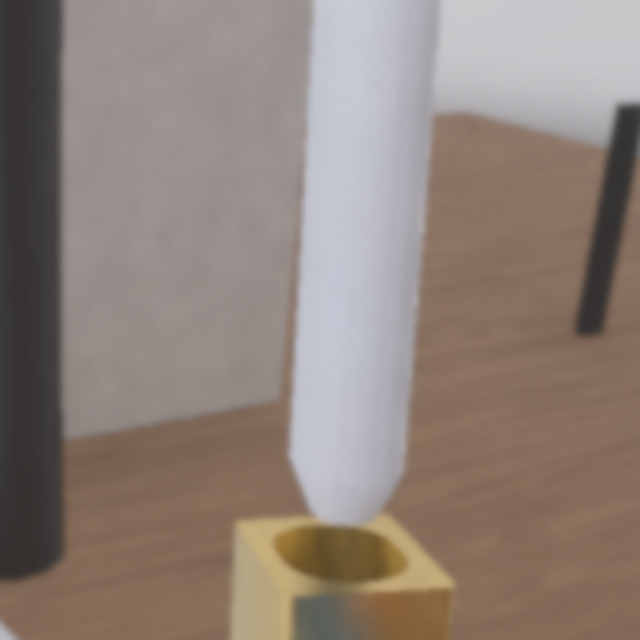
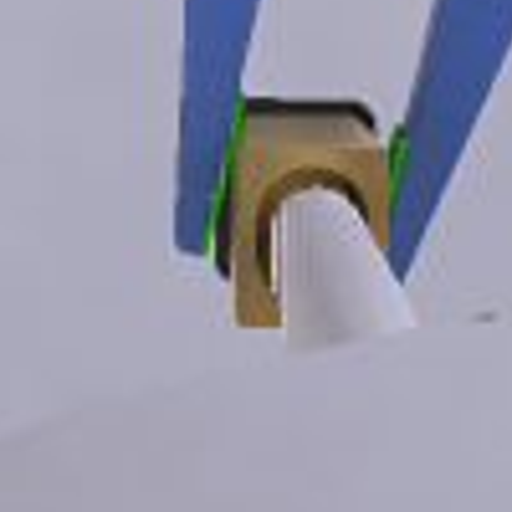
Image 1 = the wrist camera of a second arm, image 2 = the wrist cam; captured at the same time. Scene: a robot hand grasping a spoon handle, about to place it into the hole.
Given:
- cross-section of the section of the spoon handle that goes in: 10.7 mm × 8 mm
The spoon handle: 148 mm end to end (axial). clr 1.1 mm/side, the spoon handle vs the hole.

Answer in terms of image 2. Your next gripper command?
It's lined up and straight, so slide it straight in.
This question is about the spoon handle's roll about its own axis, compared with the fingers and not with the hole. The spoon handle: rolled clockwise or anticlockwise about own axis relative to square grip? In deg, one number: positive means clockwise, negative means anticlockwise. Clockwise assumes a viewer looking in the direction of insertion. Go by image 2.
0.0
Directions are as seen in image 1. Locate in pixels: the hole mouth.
[339, 552]
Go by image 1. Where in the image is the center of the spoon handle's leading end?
[342, 511]
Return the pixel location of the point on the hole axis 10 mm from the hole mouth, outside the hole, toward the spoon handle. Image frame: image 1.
[347, 432]
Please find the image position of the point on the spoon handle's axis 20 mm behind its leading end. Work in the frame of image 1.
[359, 258]
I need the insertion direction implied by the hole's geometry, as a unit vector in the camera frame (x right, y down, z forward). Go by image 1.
[-0.03, 0.94, 0.35]
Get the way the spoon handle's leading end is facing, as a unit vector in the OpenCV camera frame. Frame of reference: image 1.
[-0.03, 0.94, 0.35]
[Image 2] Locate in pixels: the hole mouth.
[312, 237]
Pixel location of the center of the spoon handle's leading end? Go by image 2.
[314, 242]
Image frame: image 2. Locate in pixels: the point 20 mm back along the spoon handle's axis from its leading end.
[326, 275]
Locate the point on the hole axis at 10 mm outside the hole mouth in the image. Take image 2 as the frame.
[318, 252]
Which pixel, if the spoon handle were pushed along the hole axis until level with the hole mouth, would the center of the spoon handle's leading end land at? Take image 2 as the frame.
[312, 237]
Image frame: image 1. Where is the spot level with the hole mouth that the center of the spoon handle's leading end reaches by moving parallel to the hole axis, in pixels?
[339, 552]
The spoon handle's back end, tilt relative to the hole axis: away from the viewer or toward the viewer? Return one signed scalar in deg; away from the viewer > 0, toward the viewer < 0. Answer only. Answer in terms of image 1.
0.0
